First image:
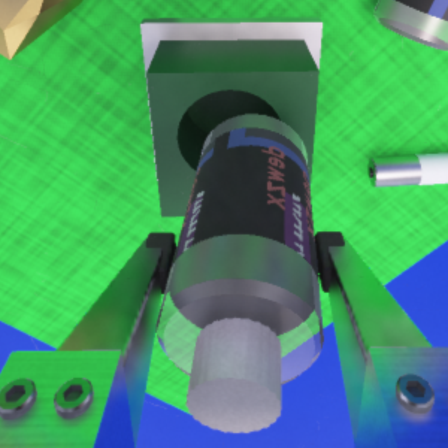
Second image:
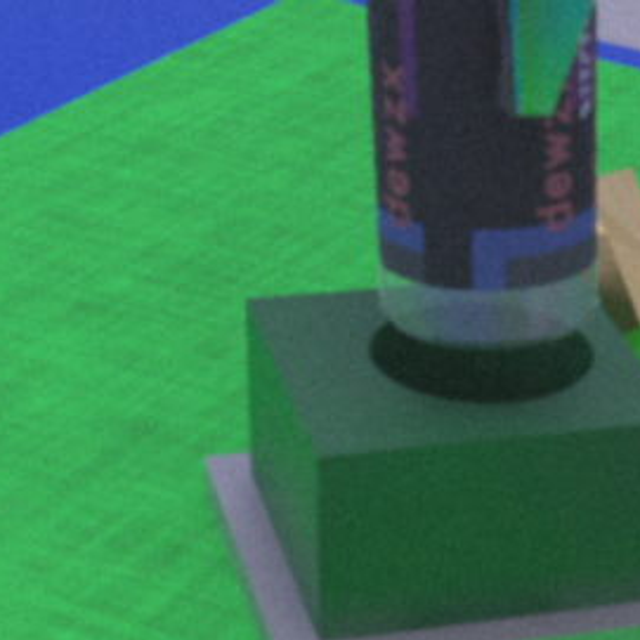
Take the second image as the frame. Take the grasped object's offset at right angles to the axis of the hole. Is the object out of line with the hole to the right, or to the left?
right
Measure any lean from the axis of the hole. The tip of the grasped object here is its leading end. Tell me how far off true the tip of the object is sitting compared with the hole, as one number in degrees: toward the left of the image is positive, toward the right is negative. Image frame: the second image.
-3°
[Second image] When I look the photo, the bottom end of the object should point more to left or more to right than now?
left
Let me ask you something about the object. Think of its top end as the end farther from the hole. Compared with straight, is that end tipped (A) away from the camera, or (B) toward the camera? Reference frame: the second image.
A
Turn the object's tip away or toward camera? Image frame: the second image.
away
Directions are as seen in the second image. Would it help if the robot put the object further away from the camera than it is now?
Yes
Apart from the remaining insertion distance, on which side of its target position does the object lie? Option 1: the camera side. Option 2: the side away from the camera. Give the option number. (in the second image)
1
